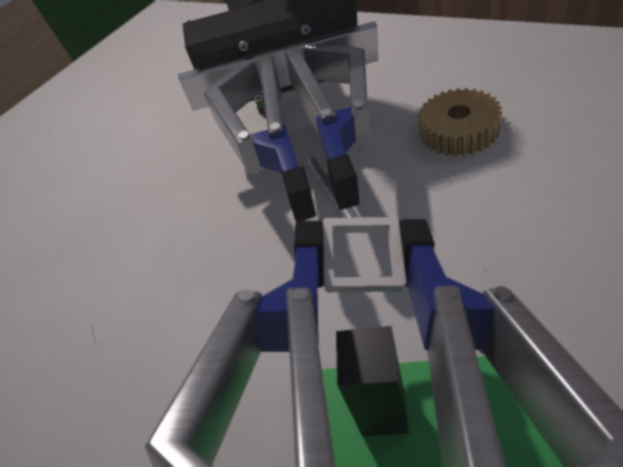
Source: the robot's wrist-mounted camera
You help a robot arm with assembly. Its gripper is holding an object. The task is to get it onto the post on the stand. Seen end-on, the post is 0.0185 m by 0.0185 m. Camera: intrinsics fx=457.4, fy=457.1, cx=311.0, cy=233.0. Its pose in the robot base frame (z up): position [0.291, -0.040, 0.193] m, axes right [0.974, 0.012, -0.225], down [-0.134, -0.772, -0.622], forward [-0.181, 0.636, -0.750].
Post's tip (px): (365, 354)
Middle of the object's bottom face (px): (361, 257)
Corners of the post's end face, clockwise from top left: (335, 330), (391, 325), (397, 380), (336, 385)
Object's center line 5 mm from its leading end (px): (362, 250)
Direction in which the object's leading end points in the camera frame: [0.02, 0.52, 0.85]
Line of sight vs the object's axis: 29°
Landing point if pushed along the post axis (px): (364, 267)
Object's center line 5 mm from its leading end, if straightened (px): (359, 249)

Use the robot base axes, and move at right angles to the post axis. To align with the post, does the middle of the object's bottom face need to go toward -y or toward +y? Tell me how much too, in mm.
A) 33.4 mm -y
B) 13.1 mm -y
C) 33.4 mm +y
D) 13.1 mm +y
A

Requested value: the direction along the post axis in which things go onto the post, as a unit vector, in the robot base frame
[0.00, 0.00, -1.00]

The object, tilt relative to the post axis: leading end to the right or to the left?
Left

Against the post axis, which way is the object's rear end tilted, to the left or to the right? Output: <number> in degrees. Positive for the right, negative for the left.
10

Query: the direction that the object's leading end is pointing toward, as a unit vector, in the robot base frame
[-0.21, 0.14, -0.97]

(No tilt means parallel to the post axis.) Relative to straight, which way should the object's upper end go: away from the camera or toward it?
Its upper end should go away from the camera.

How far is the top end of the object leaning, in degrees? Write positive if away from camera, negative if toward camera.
-10°

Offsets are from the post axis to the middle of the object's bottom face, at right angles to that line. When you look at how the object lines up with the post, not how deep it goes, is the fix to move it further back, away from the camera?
No

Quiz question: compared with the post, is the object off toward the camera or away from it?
Away from it

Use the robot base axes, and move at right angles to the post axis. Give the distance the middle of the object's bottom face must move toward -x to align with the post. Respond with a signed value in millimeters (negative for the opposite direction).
1.7
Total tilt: 14°
